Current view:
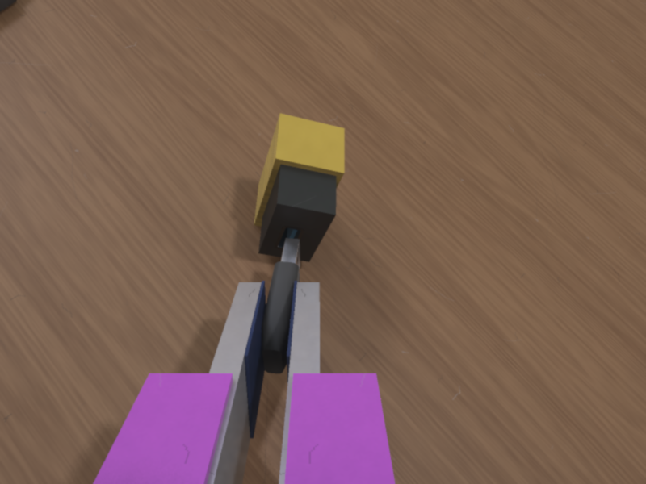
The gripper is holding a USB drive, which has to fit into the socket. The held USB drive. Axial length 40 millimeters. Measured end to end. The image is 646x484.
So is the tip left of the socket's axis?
no
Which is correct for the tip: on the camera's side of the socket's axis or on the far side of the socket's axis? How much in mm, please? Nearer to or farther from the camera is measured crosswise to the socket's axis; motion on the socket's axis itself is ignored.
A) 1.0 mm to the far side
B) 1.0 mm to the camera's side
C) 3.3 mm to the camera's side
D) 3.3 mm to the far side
B
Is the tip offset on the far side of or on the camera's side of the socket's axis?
camera's side
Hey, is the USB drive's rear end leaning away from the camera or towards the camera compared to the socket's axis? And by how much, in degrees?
12° towards
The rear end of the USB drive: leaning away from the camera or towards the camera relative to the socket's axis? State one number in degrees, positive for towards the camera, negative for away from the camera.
12
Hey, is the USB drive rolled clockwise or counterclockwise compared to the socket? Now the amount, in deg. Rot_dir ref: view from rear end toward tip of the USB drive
16° counterclockwise
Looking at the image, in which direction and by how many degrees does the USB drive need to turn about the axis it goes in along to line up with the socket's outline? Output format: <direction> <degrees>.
clockwise 16
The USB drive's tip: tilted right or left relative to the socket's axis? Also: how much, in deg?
5° right
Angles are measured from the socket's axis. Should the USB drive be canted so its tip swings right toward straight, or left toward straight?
Left
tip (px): [293, 251]
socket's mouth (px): [289, 238]
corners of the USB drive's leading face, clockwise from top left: [285, 237], [299, 238], [300, 264], [286, 263]
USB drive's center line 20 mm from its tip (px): [283, 300]
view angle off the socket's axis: 58°
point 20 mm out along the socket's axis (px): [285, 294]
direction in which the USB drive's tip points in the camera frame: [0.09, -0.71, 0.69]
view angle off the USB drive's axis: 47°
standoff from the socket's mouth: 5.2 mm
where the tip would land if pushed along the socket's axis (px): [293, 237]
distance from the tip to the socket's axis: 1.9 mm
